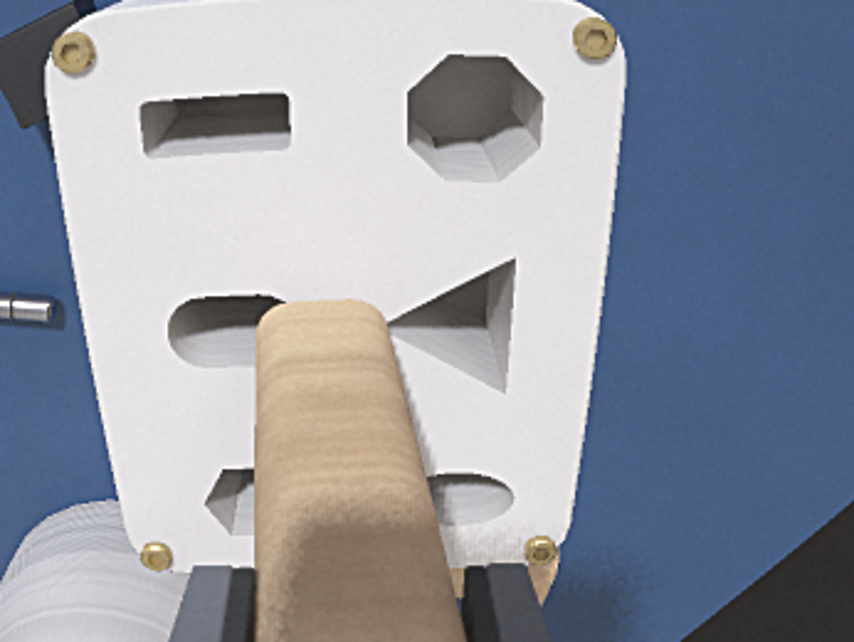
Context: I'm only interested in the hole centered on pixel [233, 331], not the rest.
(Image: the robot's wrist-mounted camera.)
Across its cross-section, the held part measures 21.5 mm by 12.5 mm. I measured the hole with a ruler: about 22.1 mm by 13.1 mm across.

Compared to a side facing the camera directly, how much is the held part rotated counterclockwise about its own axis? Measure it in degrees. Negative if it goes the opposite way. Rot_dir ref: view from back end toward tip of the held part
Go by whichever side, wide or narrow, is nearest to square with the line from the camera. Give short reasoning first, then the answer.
Across its tip, its midline runs from [256, 338] to [387, 332]
Square to the camera, that would run from [257, 343] to [387, 327]
So it's rolled about 5° clockwise
Answer: -5
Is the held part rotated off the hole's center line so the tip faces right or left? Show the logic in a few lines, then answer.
Tip at [322, 335]
50 mm back along its center line: [345, 522]
If it were straight, that would be at [310, 520]
The difference has a component of 35.1 px right
At about 8.45 px/mm, that's 35.1 / 8.45 = 4.2 mm
Its back end leans asin(4.2 / 50) = 5° that way, so its tip points left
Answer: left
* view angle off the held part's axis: 26°
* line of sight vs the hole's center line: 26°
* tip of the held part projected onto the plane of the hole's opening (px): [322, 332]
